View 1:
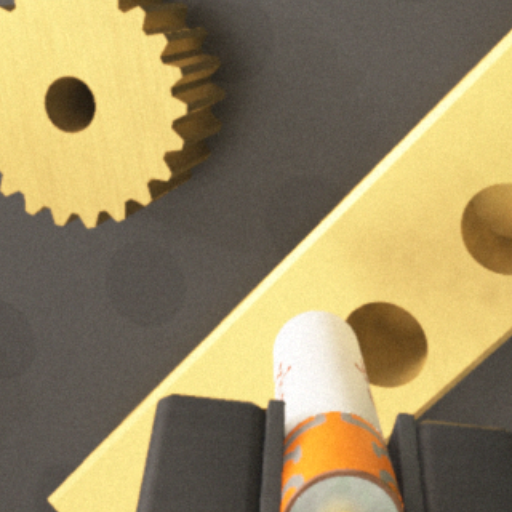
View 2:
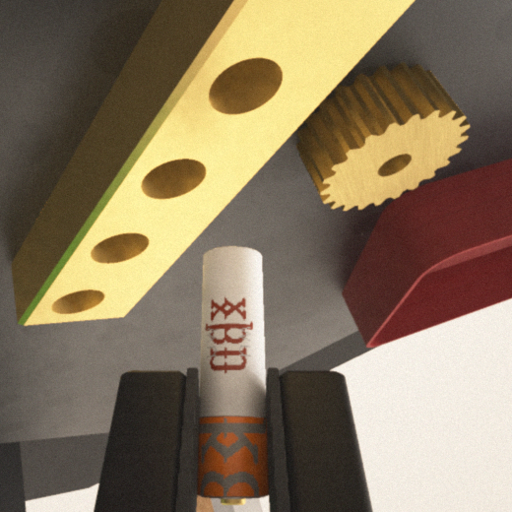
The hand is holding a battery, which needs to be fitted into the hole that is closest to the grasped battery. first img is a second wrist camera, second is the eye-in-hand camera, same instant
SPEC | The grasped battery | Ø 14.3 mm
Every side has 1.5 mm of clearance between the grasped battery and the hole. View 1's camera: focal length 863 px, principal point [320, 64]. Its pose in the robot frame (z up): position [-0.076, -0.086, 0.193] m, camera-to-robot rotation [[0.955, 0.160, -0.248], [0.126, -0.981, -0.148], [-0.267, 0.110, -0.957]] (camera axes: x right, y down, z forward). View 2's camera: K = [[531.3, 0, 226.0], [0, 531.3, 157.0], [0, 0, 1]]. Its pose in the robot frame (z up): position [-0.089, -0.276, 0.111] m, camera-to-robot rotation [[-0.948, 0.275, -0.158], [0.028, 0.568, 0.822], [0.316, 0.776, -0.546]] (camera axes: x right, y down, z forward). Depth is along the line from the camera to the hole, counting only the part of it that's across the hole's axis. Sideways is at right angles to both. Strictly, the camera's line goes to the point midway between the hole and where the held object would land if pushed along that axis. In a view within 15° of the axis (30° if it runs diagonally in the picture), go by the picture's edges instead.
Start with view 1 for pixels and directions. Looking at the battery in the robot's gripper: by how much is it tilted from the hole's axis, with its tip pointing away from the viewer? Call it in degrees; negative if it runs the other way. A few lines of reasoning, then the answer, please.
Tip at [316, 351]
30 mm back along its center line: [329, 441]
If it were straight, that would be at [256, 446]
The difference has a component of 36.5 px toward the viewer
At about 6.57 px/mm, that's 36.5 / 6.57 = 5.6 mm
Its tail end leans asin(5.6 / 30) = 11° that way, so its tip points away from the viewer
Answer: 11
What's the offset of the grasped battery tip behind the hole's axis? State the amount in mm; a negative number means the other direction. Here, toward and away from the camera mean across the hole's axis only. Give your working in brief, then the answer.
View 1: tip at [316, 351], hole at [383, 344]
View 2: tip at [232, 255], hole at [174, 179]
Let g be the gap along the axis, d the offset away from view 1's camera, and s the offset to the right in view 1
s ≈ -9.9 mm
In view 1 it looks 6.1 mm out along the axis: 0.45 g + 0.89 d + 0.06 s = 6.1
In view 2 it looks 22.1 mm out along the axis: 0.84 g - 0.5 d - 0.21 s = 22.1
Solving: g = 21.8 mm, d = -3.5 mm
Answer: -3.5
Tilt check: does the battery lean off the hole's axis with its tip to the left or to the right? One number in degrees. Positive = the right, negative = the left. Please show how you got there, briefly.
Tip at [316, 351]
30 mm back along its center line: [329, 441]
If it were straight, that would be at [256, 446]
The difference has a component of 62.4 px to the right
At about 7.55 px/mm, that's 62.4 / 7.55 = 8.3 mm
Its tail end leans asin(8.3 / 30) = 16° that way, so its tip points to the left
Answer: -16
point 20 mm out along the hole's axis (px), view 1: [360, 394]
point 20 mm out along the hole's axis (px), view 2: [196, 247]
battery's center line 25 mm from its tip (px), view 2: [232, 363]
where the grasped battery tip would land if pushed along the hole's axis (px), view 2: [206, 184]
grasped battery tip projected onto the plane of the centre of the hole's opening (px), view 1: [346, 303]
